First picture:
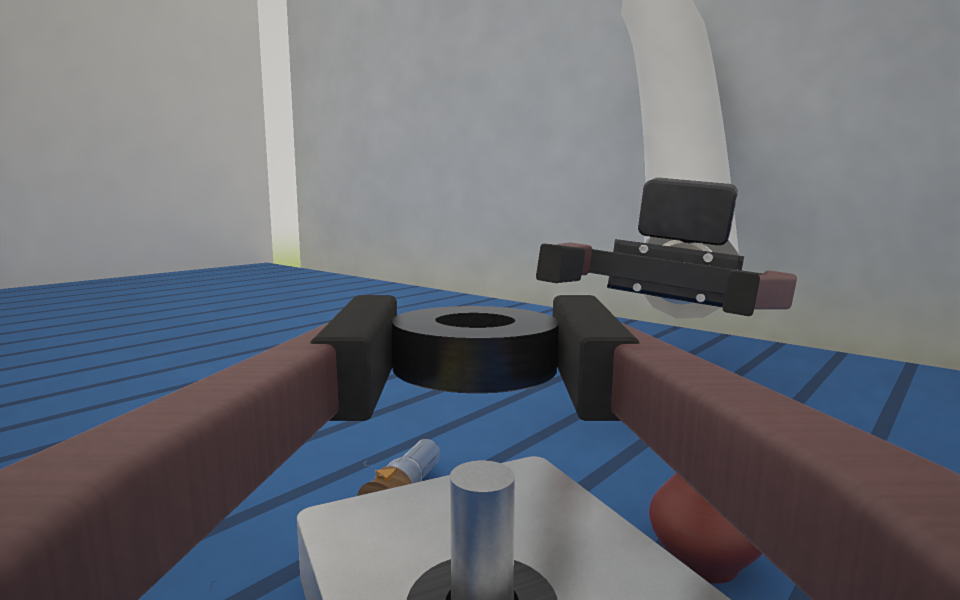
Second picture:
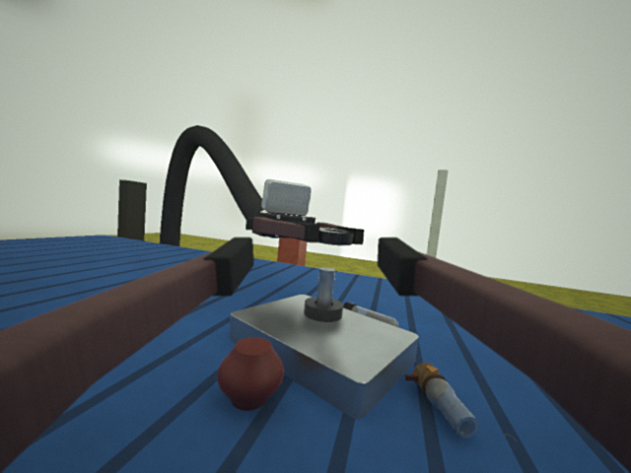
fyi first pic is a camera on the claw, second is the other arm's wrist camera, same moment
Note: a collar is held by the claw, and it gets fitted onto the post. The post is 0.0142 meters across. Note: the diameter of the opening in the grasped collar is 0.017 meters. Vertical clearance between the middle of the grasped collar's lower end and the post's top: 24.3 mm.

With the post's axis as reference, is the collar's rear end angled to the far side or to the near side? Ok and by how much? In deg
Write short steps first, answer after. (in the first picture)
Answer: Bottom at (474, 368)
10 mm back along its center line: (475, 322)
If it were straight, that would be at (474, 322)
The difference has a component of 0.3 px to the far side
At about 1.06 px/mm, that's 0.3 / 1.06 = 0.3 mm
Its rear end leans asin(0.3 / 10) = 2° that way, so its bottom points to the near side
Answer: 2 deg to the far side
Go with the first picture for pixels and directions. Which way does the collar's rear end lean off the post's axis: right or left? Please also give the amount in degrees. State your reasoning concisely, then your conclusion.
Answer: Bottom at (474, 368)
10 mm back along its center line: (475, 322)
If it were straight, that would be at (474, 322)
The difference has a component of 0.4 px right
At about 4.74 px/mm, that's 0.4 / 4.74 = 0.1 mm
Its rear end leans asin(0.1 / 10) = 1° that way, so its bottom points left
Answer: 1 deg right
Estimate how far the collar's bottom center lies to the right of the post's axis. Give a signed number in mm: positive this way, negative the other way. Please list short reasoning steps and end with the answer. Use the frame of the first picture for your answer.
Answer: Bottom at (474, 368), post at (482, 475)
Gap along the axis ≈ 24.3 mm
Pushed straight on, it lands at (474, 473)
Its miss has a component of 7.7 px left
Scale that way ≈ 4.53 px/mm
Offset = 7.7 / 4.53 = 1.7 mm
Answer: -1.7
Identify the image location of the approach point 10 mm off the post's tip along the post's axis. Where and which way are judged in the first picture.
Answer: (482, 432)
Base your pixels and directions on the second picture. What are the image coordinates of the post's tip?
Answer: (327, 269)
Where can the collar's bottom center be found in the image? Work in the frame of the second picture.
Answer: (332, 242)
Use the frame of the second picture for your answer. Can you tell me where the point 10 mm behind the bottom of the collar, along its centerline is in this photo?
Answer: (333, 231)
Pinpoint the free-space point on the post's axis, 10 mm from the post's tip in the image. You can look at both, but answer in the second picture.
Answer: (328, 258)
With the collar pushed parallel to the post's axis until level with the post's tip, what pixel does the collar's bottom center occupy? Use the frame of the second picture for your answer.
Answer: (329, 269)
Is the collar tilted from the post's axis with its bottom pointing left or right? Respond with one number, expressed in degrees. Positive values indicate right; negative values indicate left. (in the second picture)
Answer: 0
